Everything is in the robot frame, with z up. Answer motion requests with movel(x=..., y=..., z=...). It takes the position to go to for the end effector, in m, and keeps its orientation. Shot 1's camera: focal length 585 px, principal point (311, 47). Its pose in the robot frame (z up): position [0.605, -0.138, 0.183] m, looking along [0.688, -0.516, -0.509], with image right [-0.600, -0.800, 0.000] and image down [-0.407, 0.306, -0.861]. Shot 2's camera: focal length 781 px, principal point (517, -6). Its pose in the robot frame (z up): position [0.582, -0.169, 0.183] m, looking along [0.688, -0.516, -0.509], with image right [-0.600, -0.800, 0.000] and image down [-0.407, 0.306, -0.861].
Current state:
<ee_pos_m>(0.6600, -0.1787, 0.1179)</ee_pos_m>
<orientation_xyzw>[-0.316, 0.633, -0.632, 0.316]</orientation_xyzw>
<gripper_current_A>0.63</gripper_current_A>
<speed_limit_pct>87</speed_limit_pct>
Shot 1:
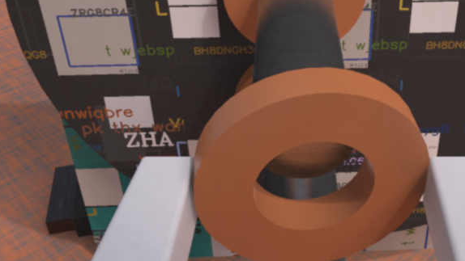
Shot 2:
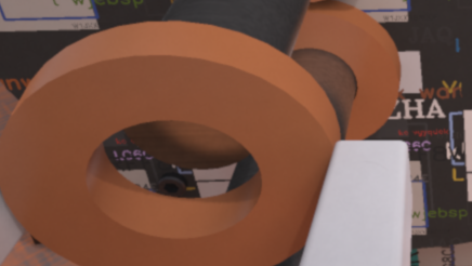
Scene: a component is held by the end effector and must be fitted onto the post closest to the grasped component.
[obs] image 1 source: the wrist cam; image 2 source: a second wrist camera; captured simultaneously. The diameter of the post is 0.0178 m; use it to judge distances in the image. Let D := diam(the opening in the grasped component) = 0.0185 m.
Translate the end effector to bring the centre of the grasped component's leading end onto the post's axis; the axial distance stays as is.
movel(x=0.6605, y=-0.1780, z=0.1184)
